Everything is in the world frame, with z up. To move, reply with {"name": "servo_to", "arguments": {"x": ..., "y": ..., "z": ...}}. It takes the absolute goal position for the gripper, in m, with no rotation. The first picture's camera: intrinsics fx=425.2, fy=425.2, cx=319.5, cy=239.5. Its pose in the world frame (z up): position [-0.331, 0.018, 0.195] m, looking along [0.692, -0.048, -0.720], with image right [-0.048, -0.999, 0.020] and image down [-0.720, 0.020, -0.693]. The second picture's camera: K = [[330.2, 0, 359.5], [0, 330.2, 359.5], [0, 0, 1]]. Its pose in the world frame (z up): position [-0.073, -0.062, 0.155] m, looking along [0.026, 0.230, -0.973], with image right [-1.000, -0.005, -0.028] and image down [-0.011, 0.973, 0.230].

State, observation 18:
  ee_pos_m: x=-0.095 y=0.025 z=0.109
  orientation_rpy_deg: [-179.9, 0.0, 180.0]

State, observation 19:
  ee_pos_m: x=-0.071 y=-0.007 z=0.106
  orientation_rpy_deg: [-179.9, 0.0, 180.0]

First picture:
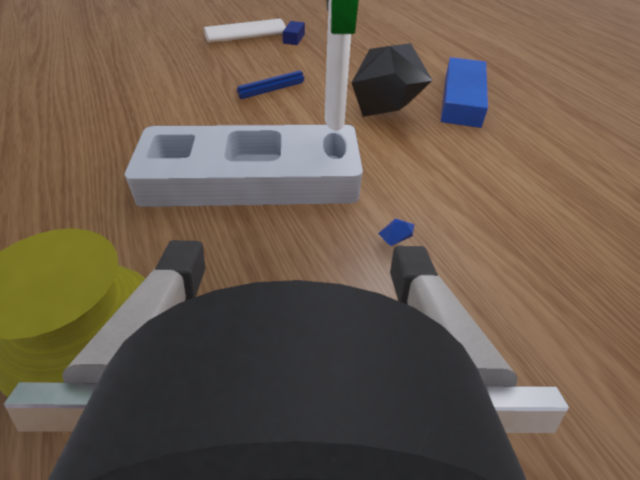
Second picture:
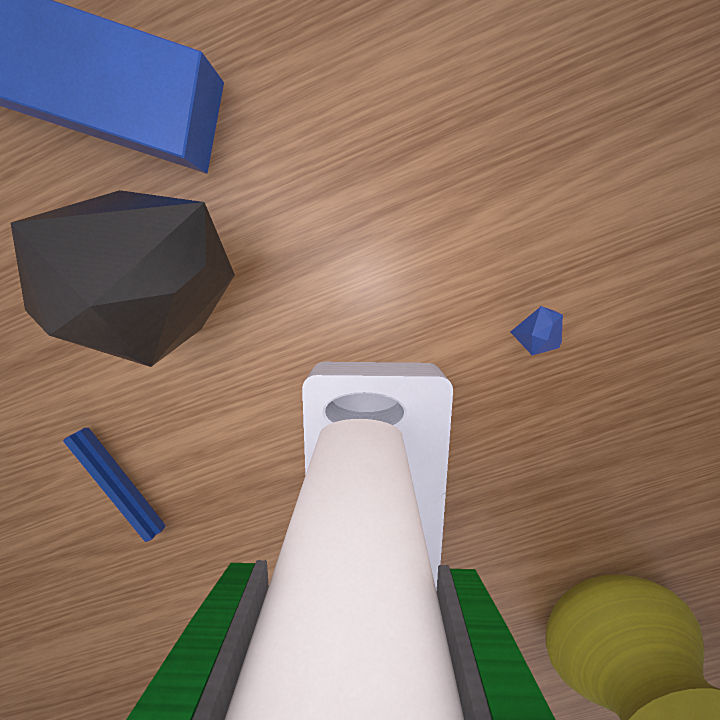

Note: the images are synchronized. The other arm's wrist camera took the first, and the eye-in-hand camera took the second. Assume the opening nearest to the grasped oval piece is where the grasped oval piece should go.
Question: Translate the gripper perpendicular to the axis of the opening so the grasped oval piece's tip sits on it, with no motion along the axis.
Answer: {"name": "servo_to", "arguments": {"x": -0.072, "y": -0.008, "z": 0.106}}
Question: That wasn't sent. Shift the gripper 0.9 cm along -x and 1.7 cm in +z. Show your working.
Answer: Now at x=-0.071 y=-0.007 z=0.106
Move by x=-0.009 y=0.000 z=0.017
x: -0.071 - 0.009 = -0.080
y: -0.007 + 0.000 = -0.007
z: 0.106 + 0.017 = 0.123
Answer: {"name": "servo_to", "arguments": {"x": -0.080, "y": -0.007, "z": 0.123}}
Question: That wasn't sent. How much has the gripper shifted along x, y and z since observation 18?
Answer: x=0.024 y=-0.032 z=-0.003
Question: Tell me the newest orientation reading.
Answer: [-179.9, 0.0, 180.0]
